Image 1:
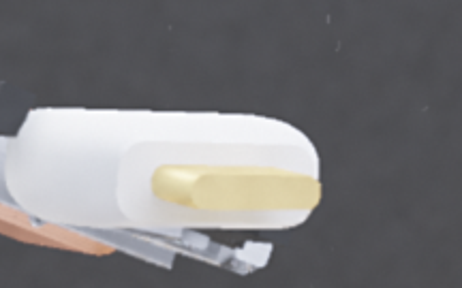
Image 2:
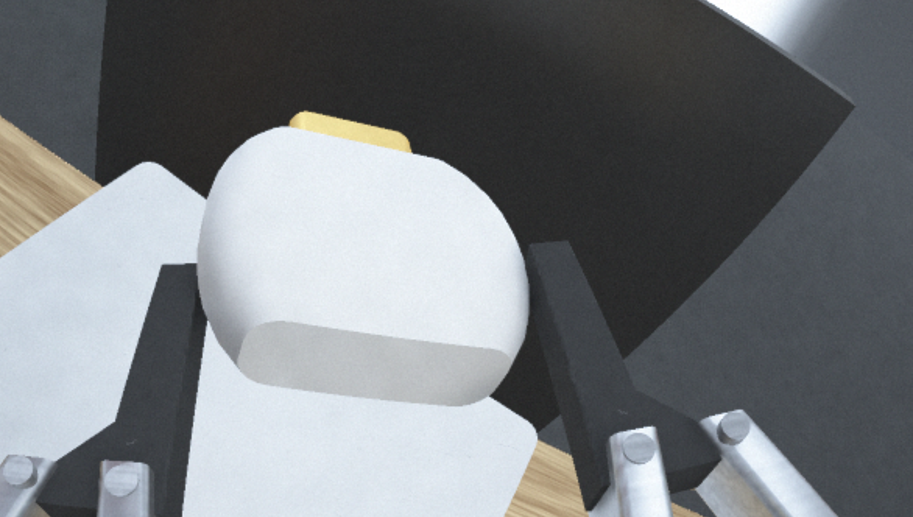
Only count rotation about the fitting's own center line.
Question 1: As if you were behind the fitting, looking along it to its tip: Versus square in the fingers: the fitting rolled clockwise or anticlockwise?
Clockwise
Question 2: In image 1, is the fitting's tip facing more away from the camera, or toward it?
Toward
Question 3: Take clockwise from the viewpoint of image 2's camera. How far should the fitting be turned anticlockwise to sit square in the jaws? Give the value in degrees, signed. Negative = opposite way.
19
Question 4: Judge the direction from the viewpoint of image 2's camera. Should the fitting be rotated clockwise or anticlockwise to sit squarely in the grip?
Anticlockwise
